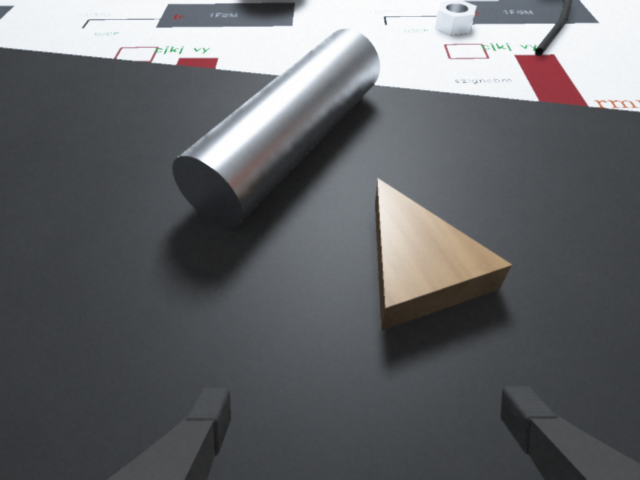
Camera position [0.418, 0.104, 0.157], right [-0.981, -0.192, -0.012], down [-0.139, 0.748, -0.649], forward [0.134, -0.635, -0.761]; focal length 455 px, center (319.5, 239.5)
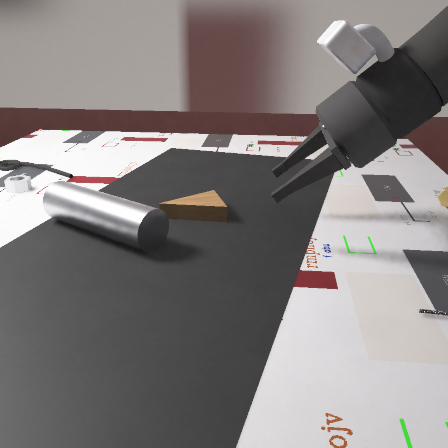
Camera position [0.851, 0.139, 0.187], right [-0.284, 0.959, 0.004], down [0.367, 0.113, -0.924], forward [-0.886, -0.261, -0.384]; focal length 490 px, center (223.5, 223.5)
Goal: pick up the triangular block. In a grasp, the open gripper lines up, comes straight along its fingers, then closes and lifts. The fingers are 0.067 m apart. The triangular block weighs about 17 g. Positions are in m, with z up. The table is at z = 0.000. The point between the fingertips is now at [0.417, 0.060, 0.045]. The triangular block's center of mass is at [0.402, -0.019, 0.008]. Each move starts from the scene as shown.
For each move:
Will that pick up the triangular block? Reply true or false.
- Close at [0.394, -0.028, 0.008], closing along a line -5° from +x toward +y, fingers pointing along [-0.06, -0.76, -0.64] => true
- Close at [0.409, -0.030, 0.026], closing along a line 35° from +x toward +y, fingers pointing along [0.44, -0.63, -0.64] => false
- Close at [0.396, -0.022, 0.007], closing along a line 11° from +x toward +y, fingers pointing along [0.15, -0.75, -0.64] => true
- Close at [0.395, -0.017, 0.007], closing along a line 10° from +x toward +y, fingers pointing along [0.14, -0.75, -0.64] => true
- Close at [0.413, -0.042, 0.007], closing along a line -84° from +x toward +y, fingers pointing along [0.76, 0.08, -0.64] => false
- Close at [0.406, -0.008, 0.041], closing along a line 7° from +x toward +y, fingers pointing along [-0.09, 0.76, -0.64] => false
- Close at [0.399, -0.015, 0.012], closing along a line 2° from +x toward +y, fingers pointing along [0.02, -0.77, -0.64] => true
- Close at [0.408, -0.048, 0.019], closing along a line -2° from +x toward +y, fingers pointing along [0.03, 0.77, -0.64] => false
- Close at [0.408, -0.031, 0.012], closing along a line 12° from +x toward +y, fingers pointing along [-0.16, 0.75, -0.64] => true
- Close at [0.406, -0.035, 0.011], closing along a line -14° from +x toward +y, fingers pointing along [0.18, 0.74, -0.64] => true
